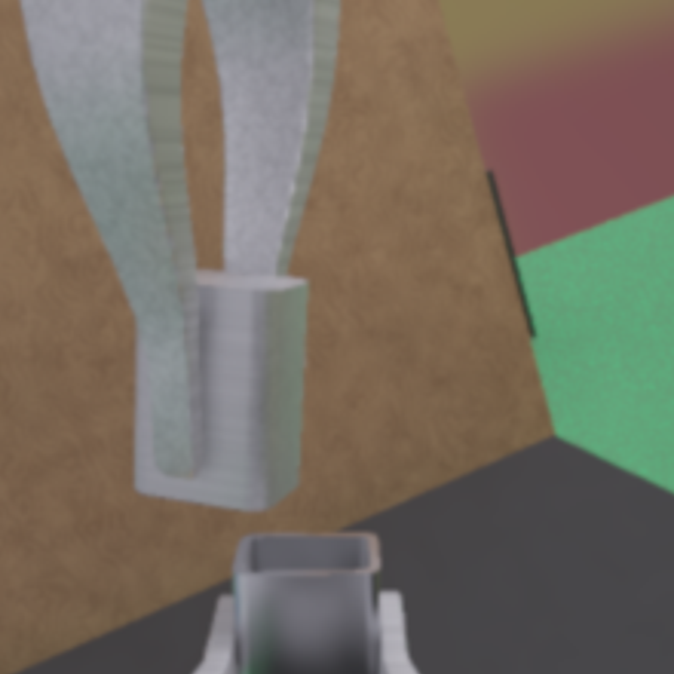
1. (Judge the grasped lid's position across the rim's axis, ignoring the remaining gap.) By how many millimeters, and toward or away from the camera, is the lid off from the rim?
26.2 mm away from the camera.
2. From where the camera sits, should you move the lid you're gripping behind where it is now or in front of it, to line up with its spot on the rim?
In front
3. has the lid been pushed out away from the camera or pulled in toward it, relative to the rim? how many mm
pushed out away from the camera, 26.2 mm
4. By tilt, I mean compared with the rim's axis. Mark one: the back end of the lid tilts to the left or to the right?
right
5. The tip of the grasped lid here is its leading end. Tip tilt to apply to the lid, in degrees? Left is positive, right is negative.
-3.9°
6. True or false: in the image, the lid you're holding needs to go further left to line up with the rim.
False
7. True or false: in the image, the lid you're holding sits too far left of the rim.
True
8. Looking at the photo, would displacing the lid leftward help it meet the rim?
No
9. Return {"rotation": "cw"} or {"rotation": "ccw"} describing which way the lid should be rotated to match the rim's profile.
{"rotation": "ccw"}
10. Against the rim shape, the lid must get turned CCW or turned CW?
CCW
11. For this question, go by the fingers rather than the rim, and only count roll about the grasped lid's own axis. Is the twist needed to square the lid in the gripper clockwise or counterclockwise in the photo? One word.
clockwise
